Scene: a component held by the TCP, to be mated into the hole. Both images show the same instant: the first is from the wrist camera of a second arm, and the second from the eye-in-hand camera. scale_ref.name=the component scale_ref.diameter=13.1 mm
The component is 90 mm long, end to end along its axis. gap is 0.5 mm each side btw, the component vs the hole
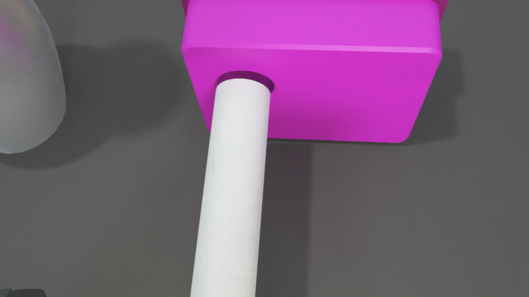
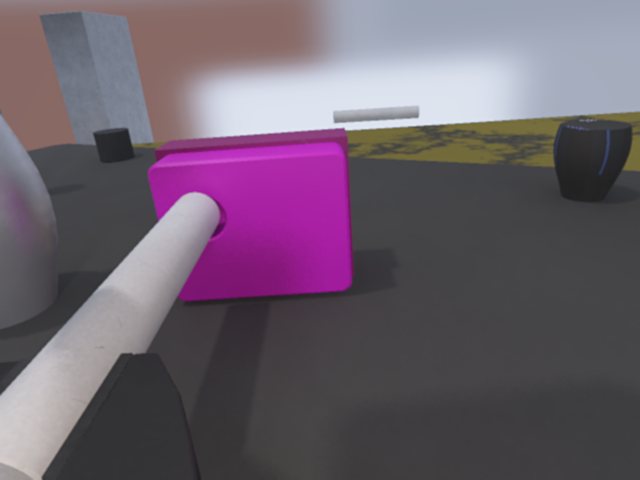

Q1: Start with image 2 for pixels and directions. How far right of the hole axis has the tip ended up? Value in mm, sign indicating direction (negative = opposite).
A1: -0.3
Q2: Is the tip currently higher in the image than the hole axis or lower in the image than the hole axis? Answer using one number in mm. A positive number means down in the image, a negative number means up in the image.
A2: -2.7
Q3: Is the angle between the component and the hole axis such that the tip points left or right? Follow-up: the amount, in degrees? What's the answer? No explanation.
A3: 0 degrees
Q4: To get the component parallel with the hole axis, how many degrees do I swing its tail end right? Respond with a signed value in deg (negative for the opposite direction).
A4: 0
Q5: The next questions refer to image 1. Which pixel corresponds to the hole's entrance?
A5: (245, 87)
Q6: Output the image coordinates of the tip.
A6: (243, 93)
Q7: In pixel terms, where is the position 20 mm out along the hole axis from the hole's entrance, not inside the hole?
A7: (238, 161)
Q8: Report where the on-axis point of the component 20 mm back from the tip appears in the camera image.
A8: (235, 169)
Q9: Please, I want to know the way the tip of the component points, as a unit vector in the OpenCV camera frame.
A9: [0.07, -0.91, 0.42]
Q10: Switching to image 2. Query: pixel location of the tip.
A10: (197, 214)
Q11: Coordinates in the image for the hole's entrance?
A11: (201, 218)
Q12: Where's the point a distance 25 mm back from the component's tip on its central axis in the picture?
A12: (171, 249)
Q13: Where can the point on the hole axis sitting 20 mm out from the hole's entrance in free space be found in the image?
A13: (183, 245)
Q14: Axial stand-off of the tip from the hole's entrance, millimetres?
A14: 3.3 mm
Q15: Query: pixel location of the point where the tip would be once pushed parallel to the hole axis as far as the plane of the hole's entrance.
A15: (200, 210)
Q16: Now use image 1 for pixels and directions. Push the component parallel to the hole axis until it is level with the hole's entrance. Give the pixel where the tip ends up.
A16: (244, 81)
